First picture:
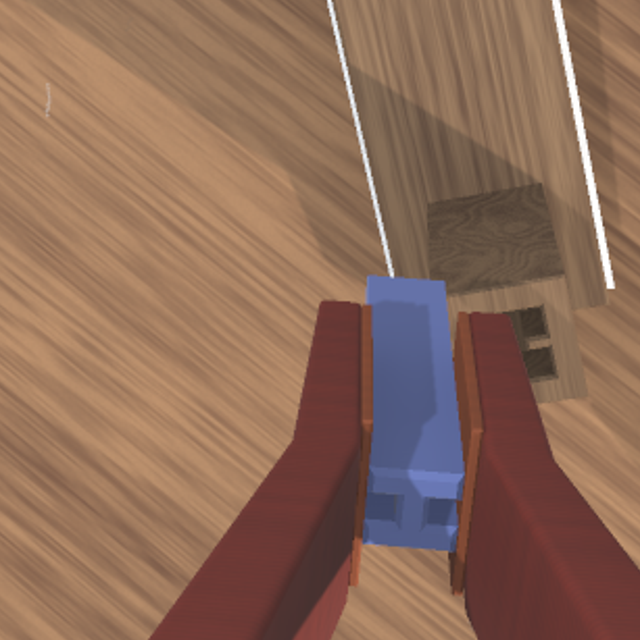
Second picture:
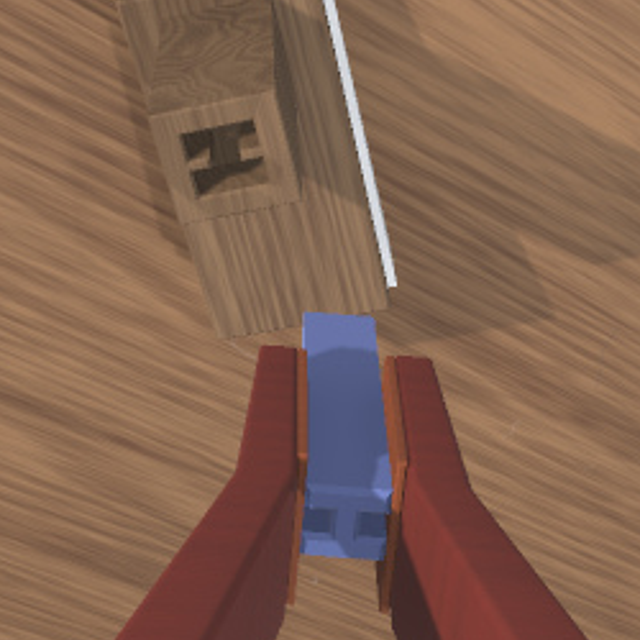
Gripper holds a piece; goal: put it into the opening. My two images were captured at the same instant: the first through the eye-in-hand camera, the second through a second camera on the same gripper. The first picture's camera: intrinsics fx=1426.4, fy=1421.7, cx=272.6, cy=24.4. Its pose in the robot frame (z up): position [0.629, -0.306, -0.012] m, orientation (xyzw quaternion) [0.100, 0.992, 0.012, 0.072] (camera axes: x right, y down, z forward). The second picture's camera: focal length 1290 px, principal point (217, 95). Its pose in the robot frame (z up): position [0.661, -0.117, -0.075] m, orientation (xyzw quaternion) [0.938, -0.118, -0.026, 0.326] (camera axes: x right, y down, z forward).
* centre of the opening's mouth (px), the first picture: (509, 348)
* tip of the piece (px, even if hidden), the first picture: (402, 308)
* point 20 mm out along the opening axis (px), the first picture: (519, 415)
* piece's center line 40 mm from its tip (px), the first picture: (412, 507)
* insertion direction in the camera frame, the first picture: [0.09, -0.24, 0.97]
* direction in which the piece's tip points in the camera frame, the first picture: [0.06, -0.35, 0.94]
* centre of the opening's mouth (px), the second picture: (226, 160)
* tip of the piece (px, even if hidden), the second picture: (335, 342)
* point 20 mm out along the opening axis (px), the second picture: (223, 228)
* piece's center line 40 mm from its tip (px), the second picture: (344, 520)
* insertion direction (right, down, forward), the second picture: [0.02, -0.44, 0.90]
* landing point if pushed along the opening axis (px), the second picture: (327, 252)
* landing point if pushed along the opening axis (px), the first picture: (403, 239)

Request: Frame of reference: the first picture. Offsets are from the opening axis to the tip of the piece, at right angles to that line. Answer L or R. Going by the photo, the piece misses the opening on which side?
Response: L

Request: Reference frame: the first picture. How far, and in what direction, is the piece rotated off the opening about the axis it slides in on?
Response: 17 degrees clockwise

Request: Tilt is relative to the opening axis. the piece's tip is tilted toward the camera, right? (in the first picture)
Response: yes

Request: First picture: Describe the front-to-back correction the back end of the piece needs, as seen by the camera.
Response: Leaning toward the camera

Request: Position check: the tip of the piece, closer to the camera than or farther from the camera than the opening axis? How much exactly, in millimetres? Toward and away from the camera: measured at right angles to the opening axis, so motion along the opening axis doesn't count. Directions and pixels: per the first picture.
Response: closer, 18.6 mm

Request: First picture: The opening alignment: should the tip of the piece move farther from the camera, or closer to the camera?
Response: farther

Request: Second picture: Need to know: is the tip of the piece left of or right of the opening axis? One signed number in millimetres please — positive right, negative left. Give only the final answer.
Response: 15.7

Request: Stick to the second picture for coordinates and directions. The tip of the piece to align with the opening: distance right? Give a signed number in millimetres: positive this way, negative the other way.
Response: -15.7
